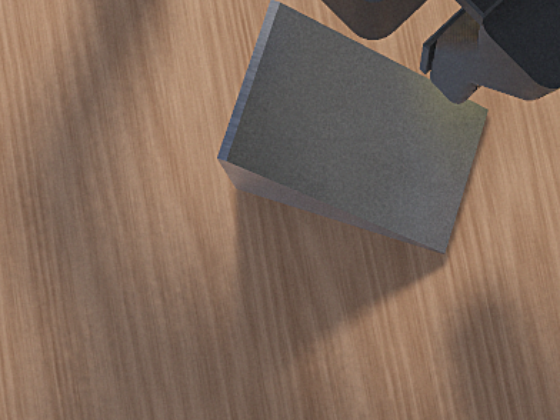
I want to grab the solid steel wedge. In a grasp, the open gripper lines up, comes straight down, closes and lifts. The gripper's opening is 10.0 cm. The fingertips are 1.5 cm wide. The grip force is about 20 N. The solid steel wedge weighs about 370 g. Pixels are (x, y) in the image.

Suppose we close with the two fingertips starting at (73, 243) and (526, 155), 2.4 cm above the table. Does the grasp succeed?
No
